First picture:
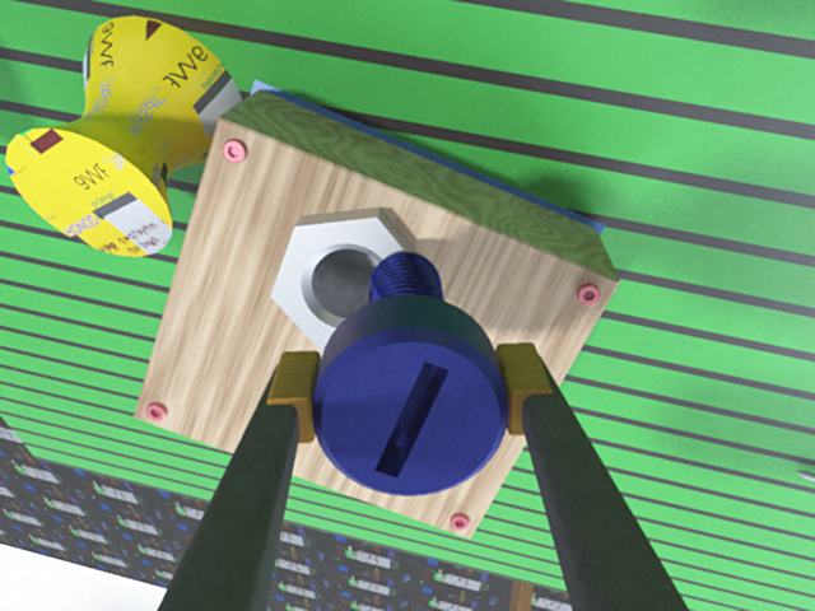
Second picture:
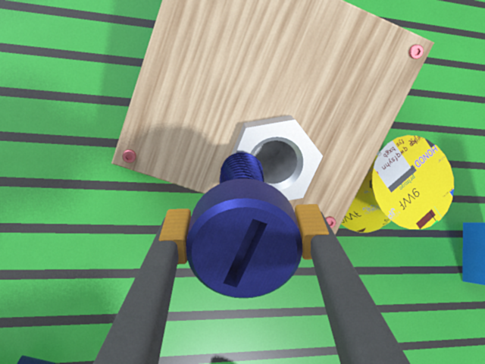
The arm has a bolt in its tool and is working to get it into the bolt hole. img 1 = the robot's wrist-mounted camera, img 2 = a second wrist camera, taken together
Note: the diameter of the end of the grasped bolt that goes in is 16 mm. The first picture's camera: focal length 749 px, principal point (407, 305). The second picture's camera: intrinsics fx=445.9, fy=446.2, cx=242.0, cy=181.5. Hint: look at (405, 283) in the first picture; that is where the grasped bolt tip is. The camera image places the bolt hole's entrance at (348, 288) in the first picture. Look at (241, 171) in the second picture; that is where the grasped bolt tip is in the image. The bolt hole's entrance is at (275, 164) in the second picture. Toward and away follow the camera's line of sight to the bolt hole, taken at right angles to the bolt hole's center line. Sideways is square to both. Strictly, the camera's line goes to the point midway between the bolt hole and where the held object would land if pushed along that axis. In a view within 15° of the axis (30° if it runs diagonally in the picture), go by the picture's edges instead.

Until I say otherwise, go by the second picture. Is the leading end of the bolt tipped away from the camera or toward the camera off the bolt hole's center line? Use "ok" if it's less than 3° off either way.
ok
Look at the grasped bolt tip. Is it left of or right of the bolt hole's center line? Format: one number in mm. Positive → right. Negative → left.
-12.8
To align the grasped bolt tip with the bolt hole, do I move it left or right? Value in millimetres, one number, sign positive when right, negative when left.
12.8
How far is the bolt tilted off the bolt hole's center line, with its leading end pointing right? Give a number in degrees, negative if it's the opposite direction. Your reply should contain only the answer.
5
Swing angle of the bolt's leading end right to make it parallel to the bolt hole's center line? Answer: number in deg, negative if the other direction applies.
-5
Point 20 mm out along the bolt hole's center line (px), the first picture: (334, 328)
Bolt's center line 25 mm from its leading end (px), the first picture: (407, 331)
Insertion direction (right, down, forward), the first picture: [0.07, -0.43, 0.90]
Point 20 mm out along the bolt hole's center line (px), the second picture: (285, 184)
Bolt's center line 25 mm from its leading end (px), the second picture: (242, 200)
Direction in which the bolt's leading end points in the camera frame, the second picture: [-0.02, -0.40, 0.92]
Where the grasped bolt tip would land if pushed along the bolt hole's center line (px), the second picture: (241, 170)
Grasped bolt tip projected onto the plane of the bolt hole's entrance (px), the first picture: (405, 281)
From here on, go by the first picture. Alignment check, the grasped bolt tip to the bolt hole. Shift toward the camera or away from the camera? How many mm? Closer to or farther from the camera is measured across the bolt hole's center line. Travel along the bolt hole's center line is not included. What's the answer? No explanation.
5.1 mm away
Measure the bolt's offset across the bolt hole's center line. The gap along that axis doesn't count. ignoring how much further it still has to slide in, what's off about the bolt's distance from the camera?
it's too close
